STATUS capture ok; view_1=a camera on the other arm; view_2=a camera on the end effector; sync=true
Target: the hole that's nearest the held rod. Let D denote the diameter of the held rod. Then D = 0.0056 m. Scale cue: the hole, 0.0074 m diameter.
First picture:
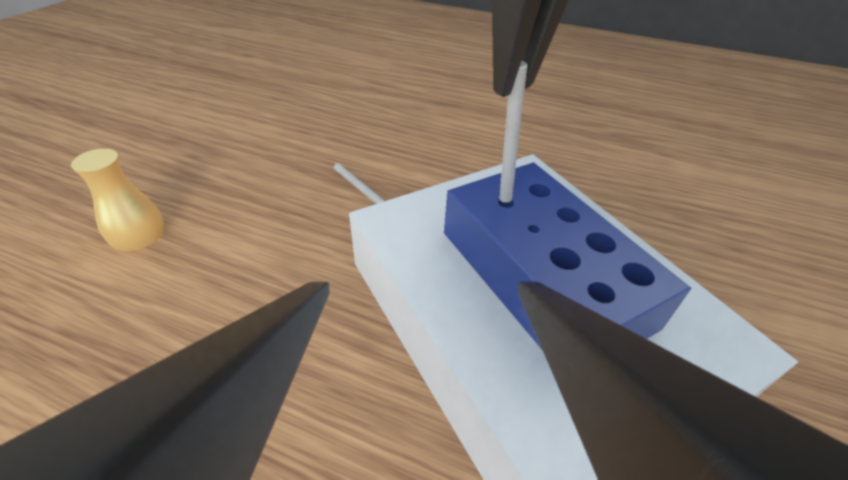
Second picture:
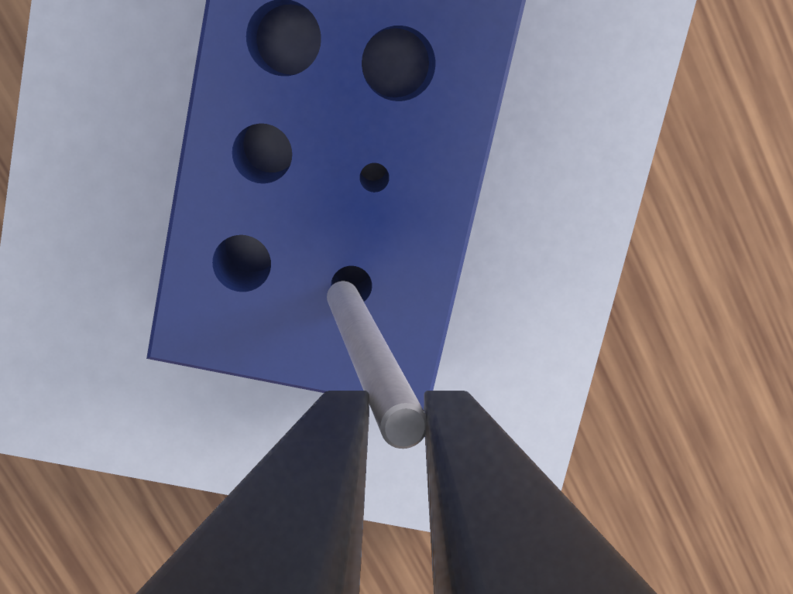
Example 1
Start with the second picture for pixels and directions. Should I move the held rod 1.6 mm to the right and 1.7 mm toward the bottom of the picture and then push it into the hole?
Not yet. That move goes the wrong way. Tilt the held rod's rear end 7° to the left, pivoting on its tip. Shift the held rod 1.6 mm to the right and 1.7 mm toward the top of the picture. Then slide it straight in.
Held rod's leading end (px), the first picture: (505, 198)
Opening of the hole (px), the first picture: (506, 202)
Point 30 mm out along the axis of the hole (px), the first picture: (517, 145)
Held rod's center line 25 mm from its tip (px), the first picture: (510, 155)
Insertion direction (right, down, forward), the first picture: [-0.03, 0.72, 0.70]
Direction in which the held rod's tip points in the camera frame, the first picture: [0.07, 0.65, 0.75]
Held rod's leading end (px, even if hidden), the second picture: (342, 295)
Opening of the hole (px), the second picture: (351, 285)
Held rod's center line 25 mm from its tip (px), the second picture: (360, 333)
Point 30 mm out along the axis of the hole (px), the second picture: (349, 331)
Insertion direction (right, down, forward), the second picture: [-0.03, -0.24, 0.97]
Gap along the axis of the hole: 0.5 mm
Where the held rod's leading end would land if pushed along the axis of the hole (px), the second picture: (342, 295)
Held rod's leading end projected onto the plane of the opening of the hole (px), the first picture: (505, 199)
